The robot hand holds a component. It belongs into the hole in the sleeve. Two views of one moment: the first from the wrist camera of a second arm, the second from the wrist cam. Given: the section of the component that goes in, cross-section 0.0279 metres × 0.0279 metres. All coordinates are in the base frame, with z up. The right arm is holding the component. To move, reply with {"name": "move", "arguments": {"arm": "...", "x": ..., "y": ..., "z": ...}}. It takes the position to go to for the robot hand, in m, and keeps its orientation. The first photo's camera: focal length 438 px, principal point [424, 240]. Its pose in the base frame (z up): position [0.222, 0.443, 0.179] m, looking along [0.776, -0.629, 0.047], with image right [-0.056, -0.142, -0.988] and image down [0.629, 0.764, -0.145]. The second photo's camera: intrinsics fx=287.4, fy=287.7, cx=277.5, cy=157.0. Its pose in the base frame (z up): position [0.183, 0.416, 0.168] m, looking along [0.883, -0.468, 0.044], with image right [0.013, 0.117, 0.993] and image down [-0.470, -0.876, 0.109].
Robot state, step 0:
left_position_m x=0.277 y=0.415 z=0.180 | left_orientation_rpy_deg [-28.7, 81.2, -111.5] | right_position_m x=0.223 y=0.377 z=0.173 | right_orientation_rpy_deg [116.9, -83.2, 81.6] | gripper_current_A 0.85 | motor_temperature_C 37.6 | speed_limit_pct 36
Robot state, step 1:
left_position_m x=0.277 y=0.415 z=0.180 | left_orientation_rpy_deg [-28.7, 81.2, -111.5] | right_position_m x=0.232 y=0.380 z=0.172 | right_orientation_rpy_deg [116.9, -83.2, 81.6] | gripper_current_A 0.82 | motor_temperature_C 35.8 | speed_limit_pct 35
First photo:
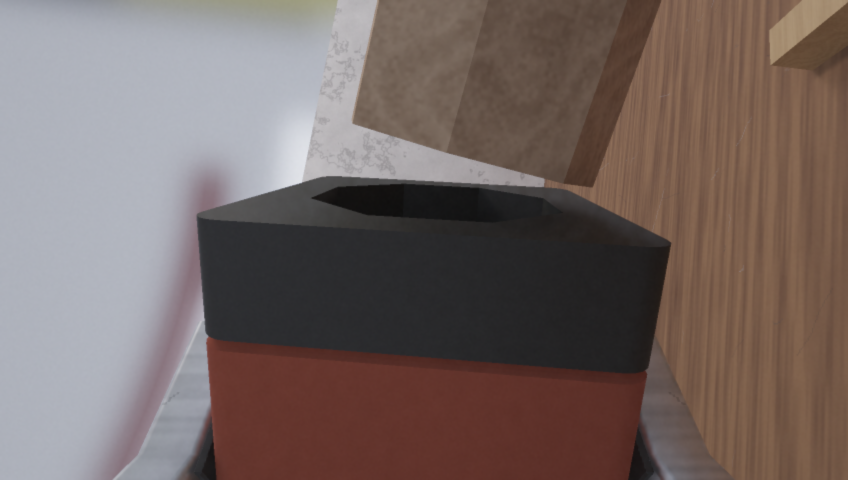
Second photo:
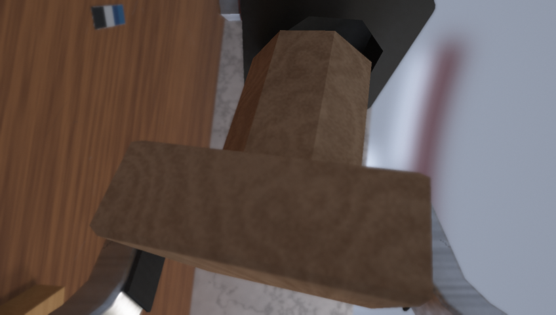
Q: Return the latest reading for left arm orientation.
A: [-28.7, 81.2, -111.5]
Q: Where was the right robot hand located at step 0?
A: x=0.223 y=0.377 z=0.173
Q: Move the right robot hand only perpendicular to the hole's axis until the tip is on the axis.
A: {"name": "move", "arguments": {"arm": "right", "x": 0.233, "y": 0.379, "z": 0.175}}
